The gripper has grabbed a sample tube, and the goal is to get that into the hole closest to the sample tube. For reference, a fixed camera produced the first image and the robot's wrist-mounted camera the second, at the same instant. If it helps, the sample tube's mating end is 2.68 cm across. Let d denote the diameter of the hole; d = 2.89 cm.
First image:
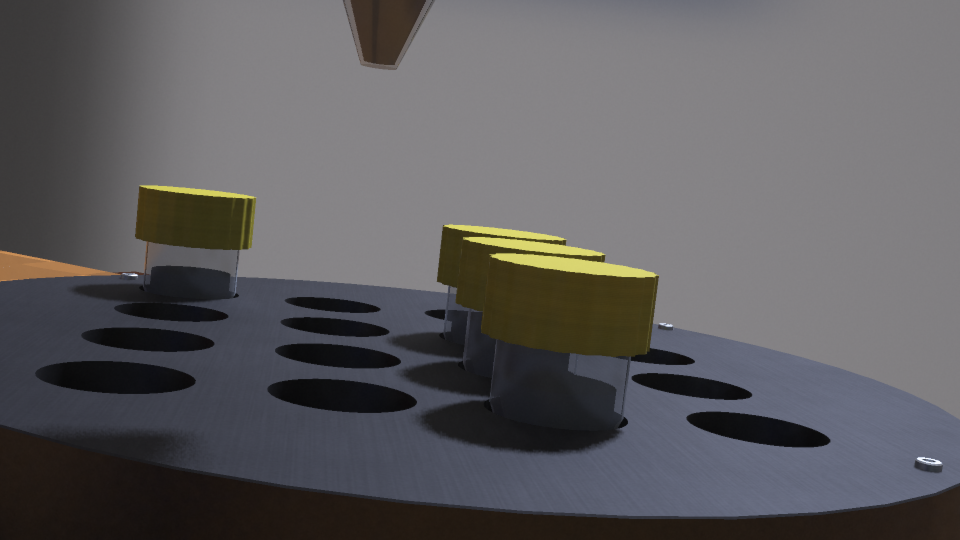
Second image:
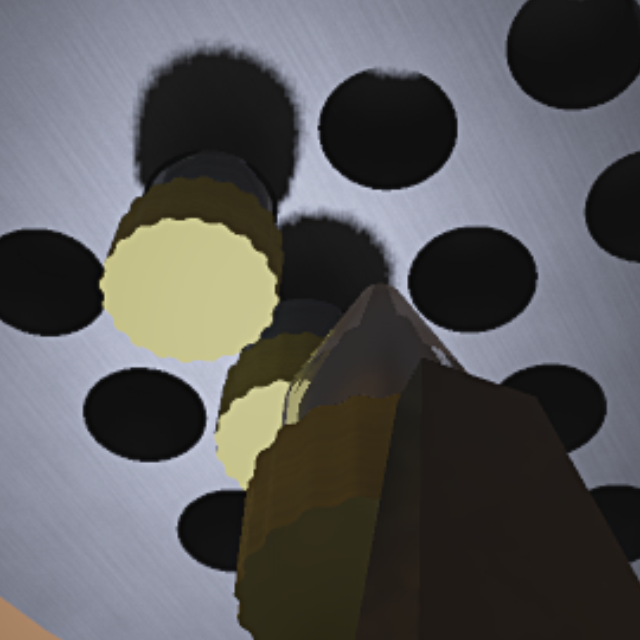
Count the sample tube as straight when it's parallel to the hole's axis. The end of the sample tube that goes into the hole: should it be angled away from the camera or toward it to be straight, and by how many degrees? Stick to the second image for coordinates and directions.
Away from the camera, 2°

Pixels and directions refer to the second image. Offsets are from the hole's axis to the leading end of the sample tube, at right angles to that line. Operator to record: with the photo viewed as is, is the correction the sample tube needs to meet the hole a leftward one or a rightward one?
Rightward

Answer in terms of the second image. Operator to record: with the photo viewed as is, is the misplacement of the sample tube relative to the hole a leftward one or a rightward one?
Leftward

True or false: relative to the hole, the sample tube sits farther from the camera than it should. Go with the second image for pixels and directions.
False
